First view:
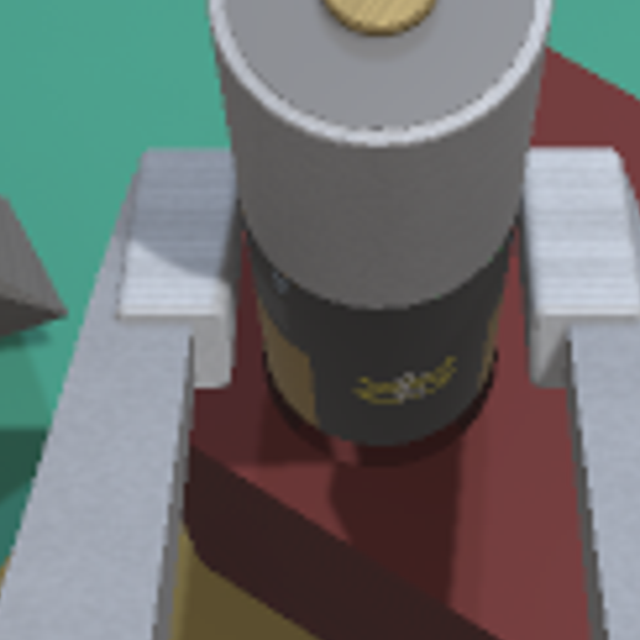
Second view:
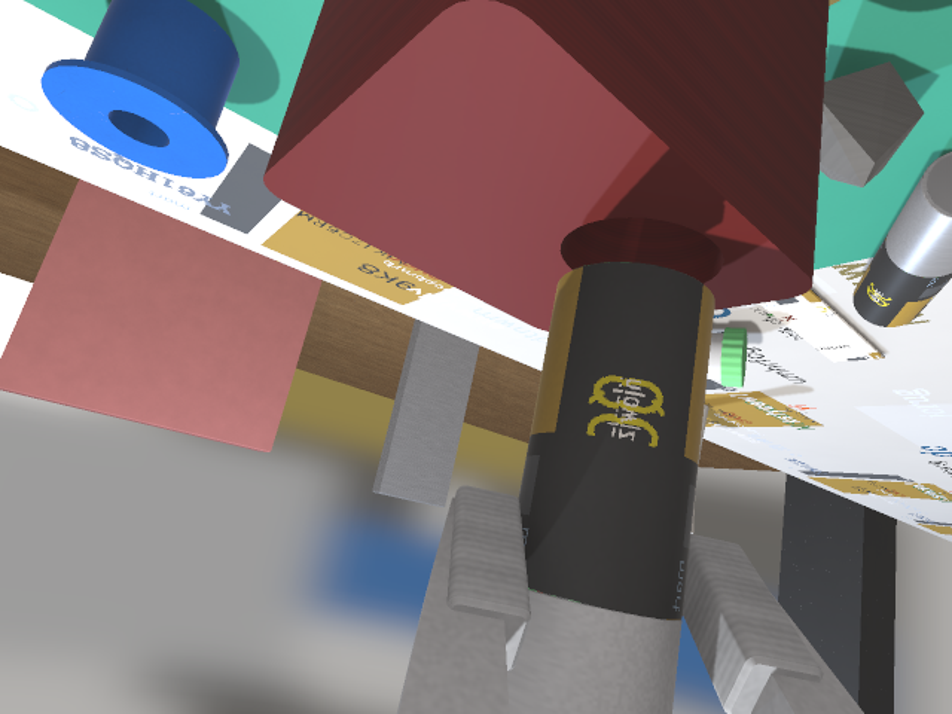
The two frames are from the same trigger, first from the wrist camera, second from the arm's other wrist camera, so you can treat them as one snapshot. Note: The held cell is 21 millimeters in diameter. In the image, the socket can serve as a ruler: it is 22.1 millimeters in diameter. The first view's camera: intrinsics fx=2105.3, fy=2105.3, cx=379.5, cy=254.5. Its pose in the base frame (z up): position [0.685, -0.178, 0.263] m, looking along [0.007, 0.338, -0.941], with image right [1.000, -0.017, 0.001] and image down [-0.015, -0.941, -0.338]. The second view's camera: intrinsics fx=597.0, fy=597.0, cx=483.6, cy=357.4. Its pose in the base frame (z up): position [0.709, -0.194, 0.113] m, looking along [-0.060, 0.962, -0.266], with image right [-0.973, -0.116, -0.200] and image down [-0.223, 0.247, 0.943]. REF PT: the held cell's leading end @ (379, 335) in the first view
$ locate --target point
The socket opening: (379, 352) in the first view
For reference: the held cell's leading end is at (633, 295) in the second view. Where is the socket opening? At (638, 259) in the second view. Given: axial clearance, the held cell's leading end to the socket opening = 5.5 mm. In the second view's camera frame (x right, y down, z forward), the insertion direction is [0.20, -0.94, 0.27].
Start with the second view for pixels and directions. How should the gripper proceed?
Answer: It's lined up and straight, so slide it straight in.
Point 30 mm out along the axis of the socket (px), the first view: (380, 243)
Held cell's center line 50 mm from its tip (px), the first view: (379, 116)
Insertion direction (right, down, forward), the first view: [0.00, 0.34, 0.94]
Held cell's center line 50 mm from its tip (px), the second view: (576, 693)
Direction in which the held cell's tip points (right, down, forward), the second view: [0.20, -0.94, 0.27]
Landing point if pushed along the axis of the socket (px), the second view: (638, 259)
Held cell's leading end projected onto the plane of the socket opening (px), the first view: (379, 352)
